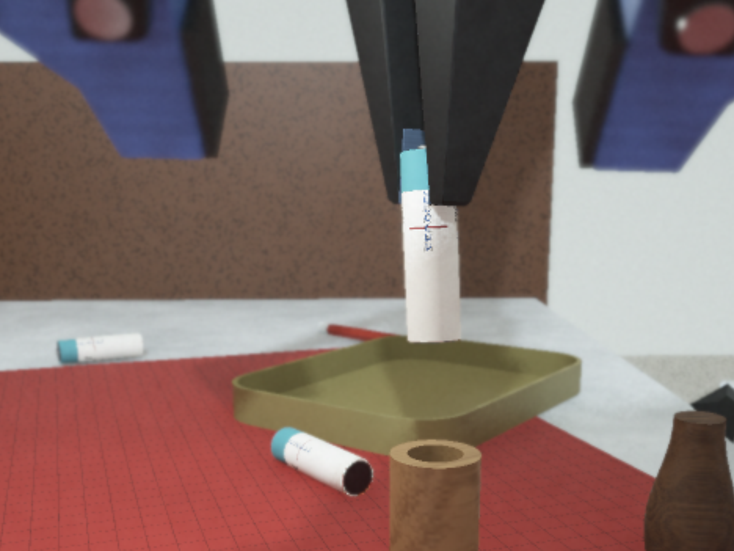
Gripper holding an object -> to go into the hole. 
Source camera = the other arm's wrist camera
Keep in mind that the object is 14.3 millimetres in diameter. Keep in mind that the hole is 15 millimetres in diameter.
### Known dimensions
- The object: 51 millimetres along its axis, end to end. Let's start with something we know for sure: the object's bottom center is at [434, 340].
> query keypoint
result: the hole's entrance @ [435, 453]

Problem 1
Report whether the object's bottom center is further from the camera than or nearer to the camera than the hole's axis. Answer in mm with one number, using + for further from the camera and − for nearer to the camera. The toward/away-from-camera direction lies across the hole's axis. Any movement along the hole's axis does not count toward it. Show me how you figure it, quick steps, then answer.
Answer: Bottom at [434, 340], hole at [435, 453]
Gap along the axis ≈ 28.2 mm
Pushed straight in, it lands at [432, 441]
Its miss has a component of 12.3 px further from the camera
Scale that way ≈ 1.13 px/mm
Offset = 12.3 / 1.13 = 10.9 mm
Final answer: 10.9
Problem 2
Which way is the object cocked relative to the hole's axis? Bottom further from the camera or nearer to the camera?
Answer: Nearer
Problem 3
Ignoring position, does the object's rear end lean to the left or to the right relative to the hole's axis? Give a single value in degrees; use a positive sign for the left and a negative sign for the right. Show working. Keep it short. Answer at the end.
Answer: Bottom at [434, 340]
30 mm back along its center line: [430, 227]
If it were straight, that would be at [436, 227]
The difference has a component of 6.2 px to the left
At about 3.81 px/mm, that's 6.2 / 3.81 = 1.6 mm
Its rear end leans asin(1.6 / 30) = 3° that way, so its bottom points to the right
Final answer: 3
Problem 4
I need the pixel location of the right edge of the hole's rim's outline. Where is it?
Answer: [463, 454]
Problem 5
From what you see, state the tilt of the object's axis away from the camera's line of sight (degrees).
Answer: 85 deg
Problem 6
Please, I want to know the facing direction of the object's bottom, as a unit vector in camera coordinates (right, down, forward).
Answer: [0.05, 0.99, 0.12]
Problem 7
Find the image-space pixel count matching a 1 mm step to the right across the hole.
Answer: 3.8
